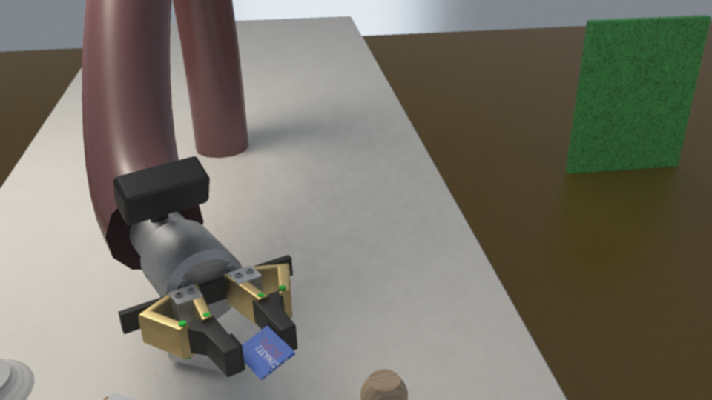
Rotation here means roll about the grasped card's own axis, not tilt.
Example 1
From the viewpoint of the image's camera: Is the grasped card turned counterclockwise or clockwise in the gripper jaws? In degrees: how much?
counterclockwise, 19°

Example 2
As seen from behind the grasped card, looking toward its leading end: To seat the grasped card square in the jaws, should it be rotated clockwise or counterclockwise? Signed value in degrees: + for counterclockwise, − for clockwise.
19
